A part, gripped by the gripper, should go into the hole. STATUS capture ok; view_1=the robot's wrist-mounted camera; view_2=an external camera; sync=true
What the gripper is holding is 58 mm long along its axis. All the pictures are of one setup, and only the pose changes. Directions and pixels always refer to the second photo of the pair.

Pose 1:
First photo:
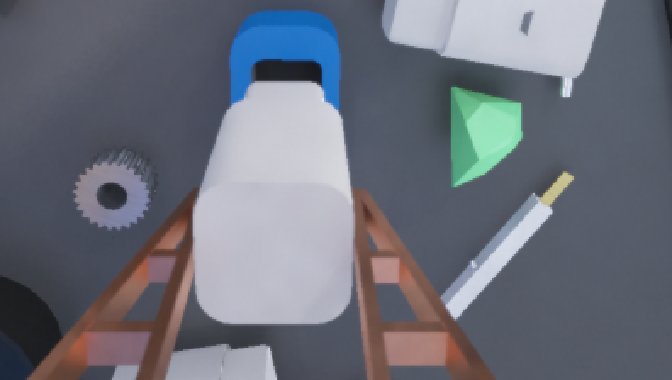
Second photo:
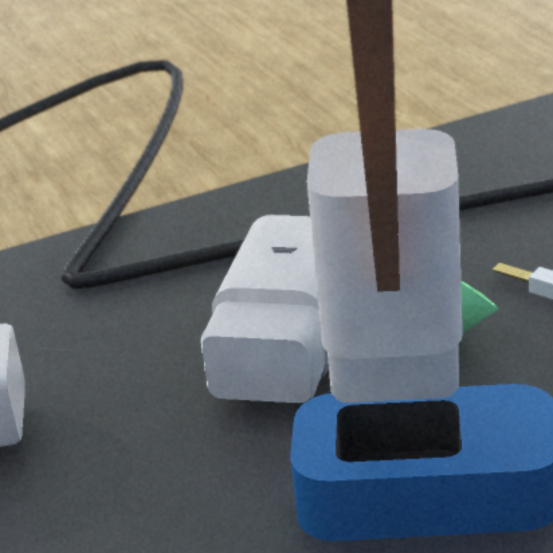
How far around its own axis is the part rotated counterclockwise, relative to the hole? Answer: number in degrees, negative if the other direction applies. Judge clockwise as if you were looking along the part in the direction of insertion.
0.0

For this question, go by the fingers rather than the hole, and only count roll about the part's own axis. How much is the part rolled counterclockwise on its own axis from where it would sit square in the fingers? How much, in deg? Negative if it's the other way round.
0.0

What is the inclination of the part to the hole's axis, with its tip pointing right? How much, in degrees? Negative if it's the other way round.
0.1
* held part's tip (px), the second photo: [395, 374]
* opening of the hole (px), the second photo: [398, 430]
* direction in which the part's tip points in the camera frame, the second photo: [0.02, 0.87, 0.49]

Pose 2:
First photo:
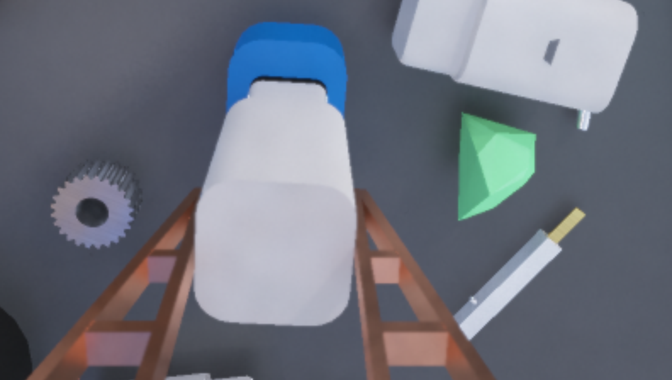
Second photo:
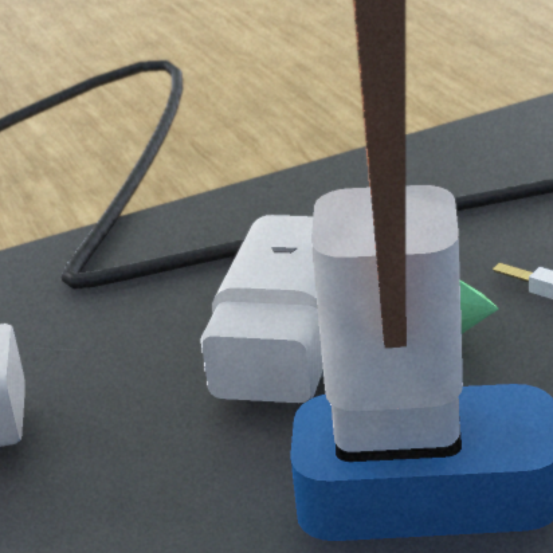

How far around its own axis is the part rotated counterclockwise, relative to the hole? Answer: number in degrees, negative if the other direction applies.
0.0

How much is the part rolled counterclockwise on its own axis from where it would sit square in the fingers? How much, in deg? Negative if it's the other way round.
-3.0

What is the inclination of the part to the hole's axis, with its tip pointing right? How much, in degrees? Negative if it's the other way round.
0.2
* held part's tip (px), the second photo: [397, 422]
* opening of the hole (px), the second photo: [398, 430]
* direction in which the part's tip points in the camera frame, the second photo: [0.02, 0.87, 0.49]

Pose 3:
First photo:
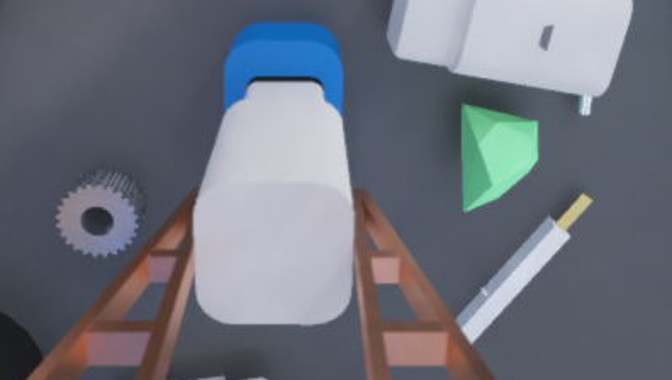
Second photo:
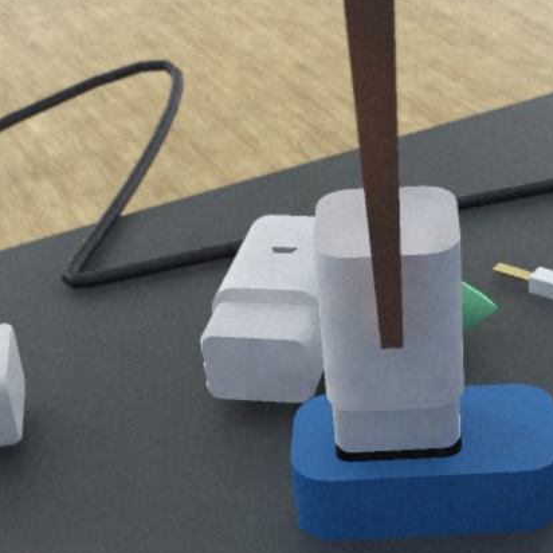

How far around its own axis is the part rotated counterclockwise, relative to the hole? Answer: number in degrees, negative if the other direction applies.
0.0

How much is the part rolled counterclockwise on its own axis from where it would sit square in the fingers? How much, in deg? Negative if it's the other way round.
0.0

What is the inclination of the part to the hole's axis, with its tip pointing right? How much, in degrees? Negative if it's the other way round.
0.0
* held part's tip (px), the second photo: [397, 422]
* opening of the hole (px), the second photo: [398, 430]
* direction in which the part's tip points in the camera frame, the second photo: [0.02, 0.87, 0.49]

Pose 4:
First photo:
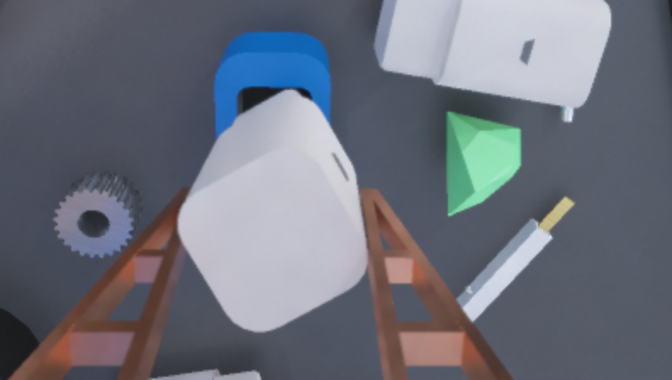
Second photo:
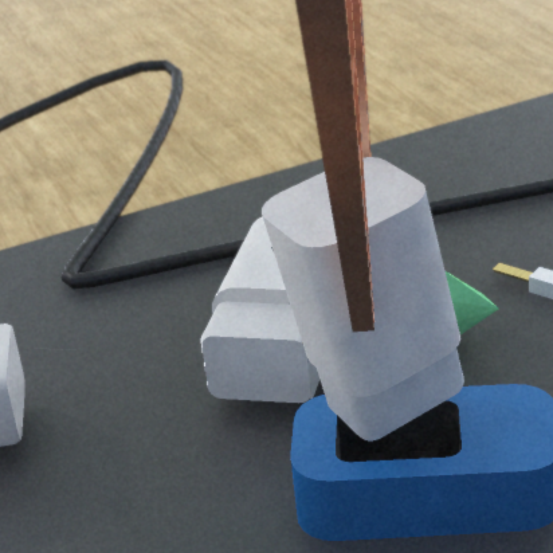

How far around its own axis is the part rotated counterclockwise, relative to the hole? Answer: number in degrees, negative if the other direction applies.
30.4

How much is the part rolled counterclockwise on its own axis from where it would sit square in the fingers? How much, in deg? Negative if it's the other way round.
30.3

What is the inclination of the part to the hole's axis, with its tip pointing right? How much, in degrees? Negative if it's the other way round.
9.9
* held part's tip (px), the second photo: [397, 396]
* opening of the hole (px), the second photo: [398, 430]
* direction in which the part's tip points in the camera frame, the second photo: [0.19, 0.84, 0.50]

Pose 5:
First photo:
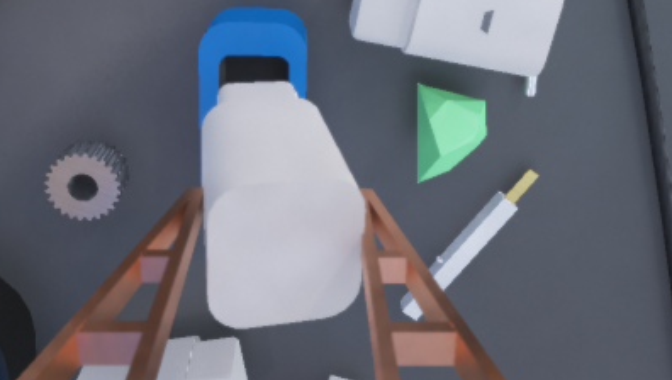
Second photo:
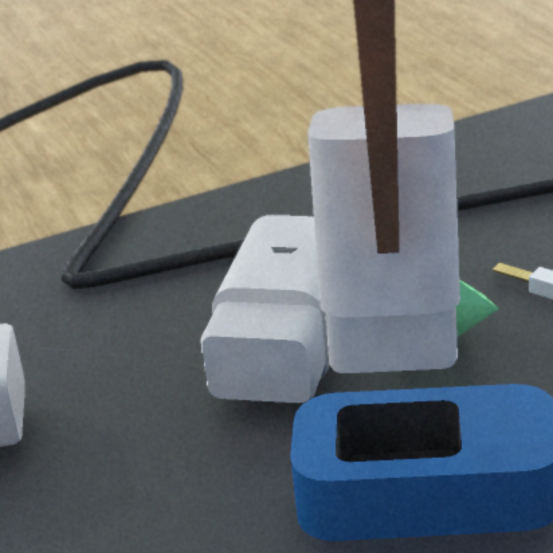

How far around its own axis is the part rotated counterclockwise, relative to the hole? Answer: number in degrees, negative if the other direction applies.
-0.3

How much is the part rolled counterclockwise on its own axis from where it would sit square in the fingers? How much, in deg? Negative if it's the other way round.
-1.2
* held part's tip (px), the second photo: [393, 352]
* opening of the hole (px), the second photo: [398, 430]
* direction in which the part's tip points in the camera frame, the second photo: [0.03, 0.95, 0.31]

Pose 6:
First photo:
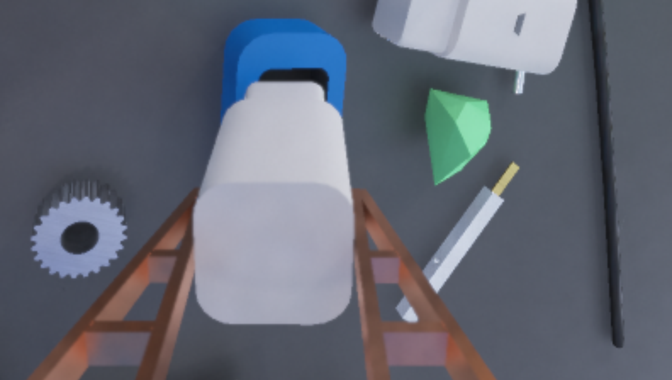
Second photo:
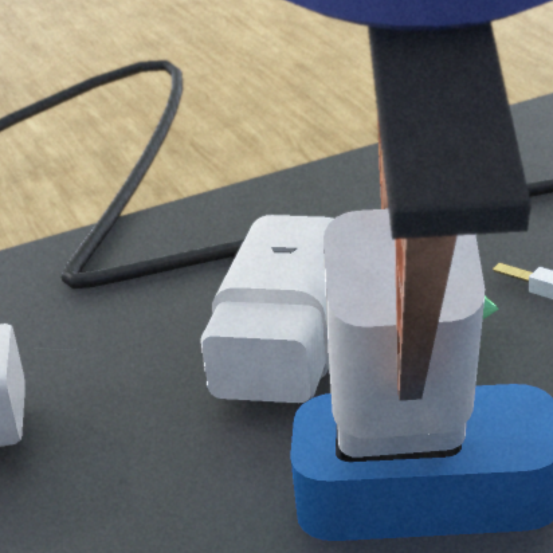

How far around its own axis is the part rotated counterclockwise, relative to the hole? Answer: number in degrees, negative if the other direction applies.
4.2

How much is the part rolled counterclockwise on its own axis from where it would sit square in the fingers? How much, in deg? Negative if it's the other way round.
0.0

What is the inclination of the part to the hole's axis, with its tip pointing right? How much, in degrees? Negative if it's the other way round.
-2.5
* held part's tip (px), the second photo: [399, 416]
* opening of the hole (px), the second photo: [398, 430]
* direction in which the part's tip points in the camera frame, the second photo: [-0.05, 0.67, 0.74]
